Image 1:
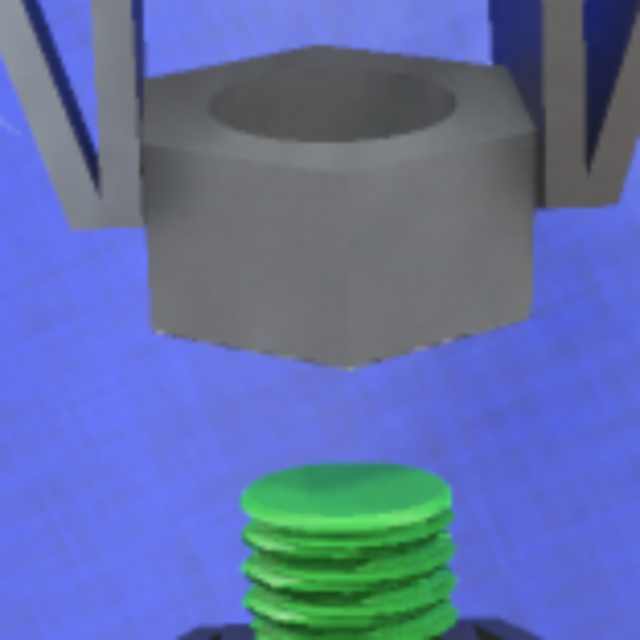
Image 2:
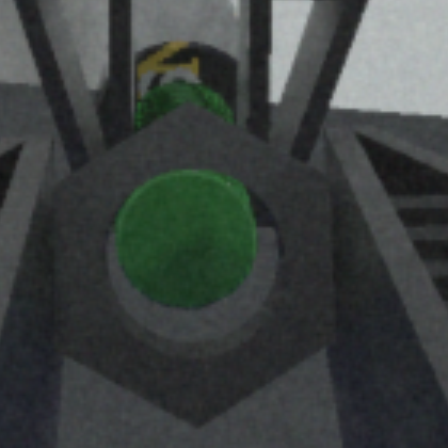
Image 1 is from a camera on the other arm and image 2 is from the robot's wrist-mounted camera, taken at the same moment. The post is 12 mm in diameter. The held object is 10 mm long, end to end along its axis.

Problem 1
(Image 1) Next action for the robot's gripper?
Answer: Swing the held object's rear end 11 degrees farther from the camera, pivoting on its leading end. Move the held object 1.9 mm farther from the camera. Then push it straight on.
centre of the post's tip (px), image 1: (346, 488)
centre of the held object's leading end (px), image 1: (334, 287)
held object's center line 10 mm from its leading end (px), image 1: (332, 107)
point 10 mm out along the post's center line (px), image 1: (340, 309)
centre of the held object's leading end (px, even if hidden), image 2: (192, 254)
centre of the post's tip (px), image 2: (186, 240)
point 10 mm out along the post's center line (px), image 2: (187, 273)
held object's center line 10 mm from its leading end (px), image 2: (193, 262)
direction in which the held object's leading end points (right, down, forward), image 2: [-0.02, 0.15, 0.99]
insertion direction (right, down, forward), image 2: [-0.03, -0.05, 1.00]
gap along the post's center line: 11.6 mm
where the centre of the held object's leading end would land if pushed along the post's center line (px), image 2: (190, 218)
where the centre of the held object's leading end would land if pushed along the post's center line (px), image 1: (341, 498)

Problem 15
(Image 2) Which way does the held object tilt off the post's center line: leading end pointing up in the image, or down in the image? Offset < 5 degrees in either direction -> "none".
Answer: down

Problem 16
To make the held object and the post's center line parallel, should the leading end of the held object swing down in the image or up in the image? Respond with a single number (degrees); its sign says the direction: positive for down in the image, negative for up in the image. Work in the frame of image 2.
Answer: -11
